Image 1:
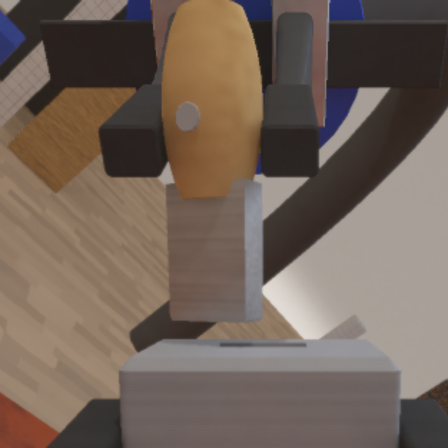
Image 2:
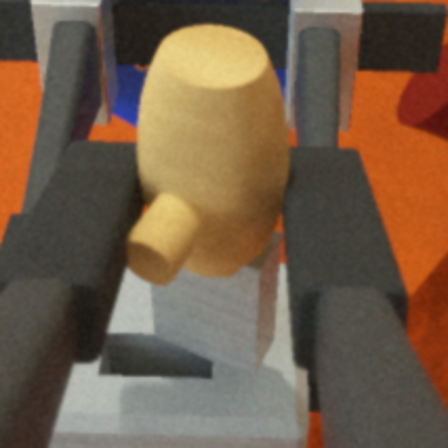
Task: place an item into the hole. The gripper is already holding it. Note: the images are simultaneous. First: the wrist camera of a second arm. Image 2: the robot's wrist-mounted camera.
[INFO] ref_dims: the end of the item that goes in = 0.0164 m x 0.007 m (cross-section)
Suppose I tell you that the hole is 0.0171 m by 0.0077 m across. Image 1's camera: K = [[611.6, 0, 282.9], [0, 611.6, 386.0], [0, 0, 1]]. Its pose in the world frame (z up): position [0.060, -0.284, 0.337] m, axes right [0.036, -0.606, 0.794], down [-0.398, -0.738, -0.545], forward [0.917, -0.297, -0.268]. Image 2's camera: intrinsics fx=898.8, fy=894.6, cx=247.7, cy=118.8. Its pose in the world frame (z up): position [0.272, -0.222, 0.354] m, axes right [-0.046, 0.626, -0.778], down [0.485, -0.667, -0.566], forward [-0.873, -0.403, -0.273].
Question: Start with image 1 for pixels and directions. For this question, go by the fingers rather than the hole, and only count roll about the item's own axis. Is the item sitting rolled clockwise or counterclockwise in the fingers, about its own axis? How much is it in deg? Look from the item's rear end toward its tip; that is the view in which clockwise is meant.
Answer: 24° clockwise
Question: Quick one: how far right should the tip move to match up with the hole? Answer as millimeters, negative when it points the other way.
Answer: 8.7
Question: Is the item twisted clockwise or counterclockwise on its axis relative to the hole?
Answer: clockwise
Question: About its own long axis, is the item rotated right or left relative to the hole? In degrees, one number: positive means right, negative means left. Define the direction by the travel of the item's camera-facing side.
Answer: -24
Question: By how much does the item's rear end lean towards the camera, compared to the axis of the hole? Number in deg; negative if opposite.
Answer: 0
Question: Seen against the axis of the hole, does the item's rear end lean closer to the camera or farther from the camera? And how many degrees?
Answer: 0°
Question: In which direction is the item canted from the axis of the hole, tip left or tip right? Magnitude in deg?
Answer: 0°
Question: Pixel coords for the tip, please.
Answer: [216, 320]
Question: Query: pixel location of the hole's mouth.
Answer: [262, 344]
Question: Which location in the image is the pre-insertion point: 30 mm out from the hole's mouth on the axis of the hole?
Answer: [260, 182]
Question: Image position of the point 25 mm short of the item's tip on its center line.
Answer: [213, 184]
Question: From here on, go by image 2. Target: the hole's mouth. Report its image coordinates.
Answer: [157, 355]
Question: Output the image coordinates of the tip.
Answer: [214, 340]
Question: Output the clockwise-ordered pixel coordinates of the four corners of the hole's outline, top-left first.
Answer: [104, 332], [214, 335], [212, 378], [97, 375]
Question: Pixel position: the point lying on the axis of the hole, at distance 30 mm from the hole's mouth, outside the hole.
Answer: [146, 225]
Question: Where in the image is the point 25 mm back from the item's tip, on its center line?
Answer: [213, 230]
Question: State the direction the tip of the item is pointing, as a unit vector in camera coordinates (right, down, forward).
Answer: [-0.02, 0.74, 0.67]
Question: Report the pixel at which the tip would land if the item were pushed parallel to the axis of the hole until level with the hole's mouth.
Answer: [214, 357]
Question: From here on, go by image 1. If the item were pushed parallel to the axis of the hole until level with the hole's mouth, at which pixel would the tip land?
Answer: [216, 344]
